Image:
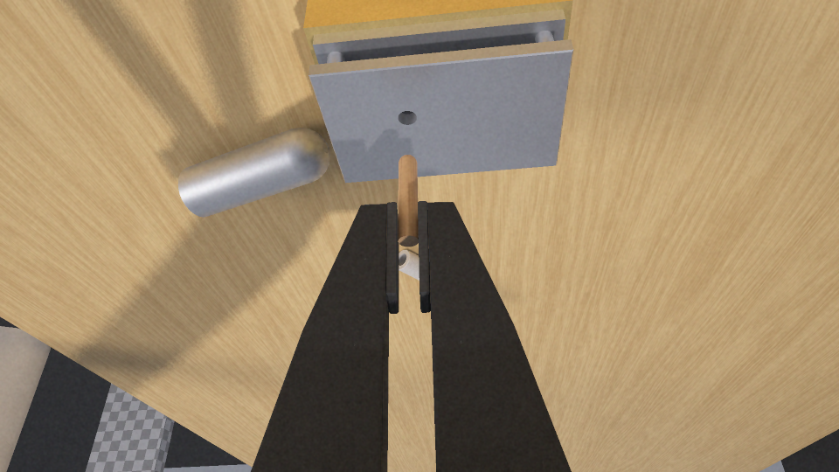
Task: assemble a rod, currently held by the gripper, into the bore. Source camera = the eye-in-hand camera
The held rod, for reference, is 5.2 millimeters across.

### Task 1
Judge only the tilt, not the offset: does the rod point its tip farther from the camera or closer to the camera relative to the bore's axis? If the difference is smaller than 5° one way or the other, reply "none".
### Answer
none
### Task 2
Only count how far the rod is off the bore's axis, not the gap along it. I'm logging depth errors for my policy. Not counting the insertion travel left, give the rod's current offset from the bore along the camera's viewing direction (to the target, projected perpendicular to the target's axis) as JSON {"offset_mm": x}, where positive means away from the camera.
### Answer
{"offset_mm": -1.0}
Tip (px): (407, 157)
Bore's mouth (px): (407, 117)
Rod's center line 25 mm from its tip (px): (408, 231)
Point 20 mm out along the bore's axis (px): (407, 170)
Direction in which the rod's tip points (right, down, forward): [-0.02, -0.83, 0.56]
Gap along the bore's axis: 16.1 mm
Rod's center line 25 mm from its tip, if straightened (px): (408, 231)
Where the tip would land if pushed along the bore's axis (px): (407, 115)
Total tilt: 0°
